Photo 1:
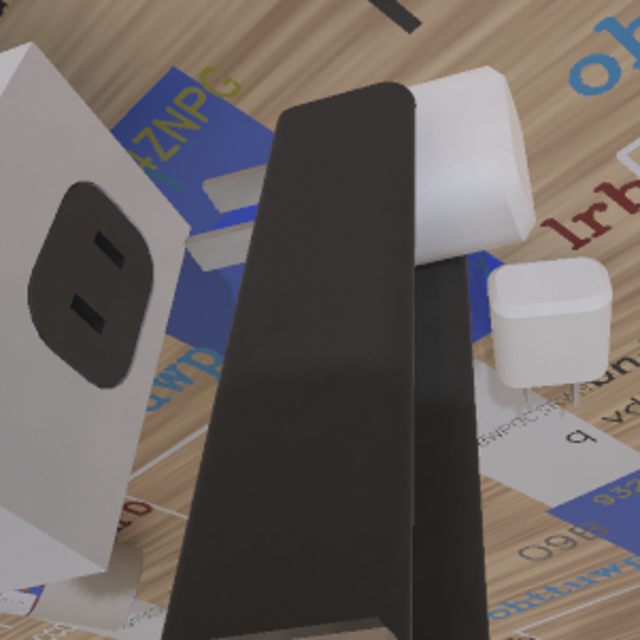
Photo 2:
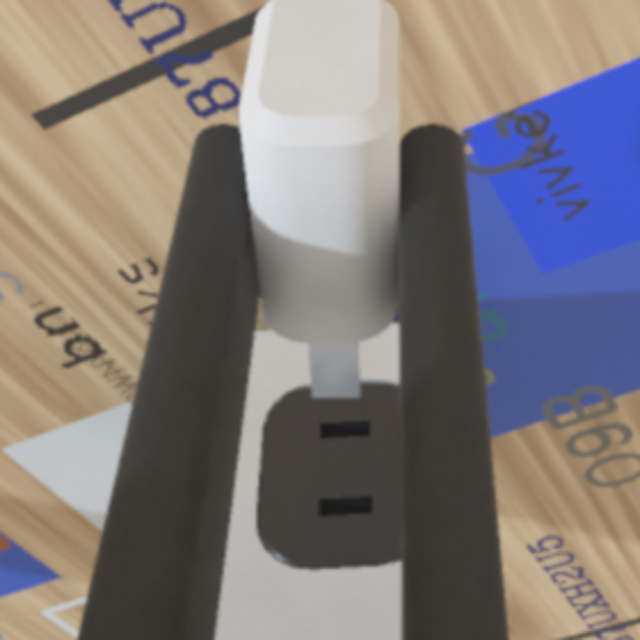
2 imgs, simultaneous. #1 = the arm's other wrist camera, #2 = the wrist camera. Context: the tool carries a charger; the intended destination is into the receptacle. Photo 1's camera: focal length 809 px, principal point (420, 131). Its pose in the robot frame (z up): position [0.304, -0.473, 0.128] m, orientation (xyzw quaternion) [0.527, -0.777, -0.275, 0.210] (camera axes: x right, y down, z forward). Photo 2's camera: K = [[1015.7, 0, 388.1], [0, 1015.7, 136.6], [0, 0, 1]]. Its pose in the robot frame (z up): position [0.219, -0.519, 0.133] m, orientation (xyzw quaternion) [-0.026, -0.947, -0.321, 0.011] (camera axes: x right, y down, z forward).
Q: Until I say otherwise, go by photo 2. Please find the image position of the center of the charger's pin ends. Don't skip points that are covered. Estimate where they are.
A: (338, 356)
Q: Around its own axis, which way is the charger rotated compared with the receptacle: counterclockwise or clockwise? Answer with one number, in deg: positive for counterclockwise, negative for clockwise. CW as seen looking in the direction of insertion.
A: -2
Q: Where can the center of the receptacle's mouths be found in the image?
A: (345, 466)
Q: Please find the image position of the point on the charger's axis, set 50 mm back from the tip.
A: (323, 55)
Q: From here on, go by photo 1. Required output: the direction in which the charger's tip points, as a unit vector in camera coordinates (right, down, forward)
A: [-0.95, 0.25, 0.20]
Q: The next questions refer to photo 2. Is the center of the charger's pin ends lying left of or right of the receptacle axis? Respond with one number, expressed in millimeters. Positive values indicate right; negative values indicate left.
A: 0.7
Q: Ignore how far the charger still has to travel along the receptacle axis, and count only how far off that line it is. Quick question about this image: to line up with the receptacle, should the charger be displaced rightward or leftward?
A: It should be displaced leftward.
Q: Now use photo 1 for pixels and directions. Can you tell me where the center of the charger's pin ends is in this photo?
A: (202, 225)
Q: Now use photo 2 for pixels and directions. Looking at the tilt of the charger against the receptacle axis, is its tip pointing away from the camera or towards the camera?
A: away
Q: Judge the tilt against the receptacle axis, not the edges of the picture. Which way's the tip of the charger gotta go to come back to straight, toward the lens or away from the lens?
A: Toward
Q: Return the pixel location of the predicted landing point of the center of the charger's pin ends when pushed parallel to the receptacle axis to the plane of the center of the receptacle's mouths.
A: (346, 433)
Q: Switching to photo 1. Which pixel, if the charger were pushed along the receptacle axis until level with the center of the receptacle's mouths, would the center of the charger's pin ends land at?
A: (109, 253)
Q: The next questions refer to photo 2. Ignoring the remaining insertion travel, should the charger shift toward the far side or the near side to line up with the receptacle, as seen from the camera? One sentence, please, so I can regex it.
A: It should shift toward the near side.
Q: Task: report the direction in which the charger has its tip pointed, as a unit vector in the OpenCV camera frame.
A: [0.00, 0.78, 0.63]
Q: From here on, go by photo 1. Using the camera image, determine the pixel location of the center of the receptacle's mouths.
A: (99, 280)
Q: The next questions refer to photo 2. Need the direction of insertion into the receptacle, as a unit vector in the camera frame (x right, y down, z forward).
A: [0.04, 0.79, 0.61]
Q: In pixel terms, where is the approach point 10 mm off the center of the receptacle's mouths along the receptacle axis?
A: (340, 423)
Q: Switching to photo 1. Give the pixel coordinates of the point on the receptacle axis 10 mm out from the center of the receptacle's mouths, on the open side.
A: (154, 264)
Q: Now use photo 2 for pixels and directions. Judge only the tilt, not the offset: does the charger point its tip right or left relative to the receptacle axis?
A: left
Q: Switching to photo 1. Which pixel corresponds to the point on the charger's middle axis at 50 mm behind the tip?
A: (509, 148)
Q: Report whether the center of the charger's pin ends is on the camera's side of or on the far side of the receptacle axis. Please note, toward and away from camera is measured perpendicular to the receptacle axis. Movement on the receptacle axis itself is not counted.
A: far side
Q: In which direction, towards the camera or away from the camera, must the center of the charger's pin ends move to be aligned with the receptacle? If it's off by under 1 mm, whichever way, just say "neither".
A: towards
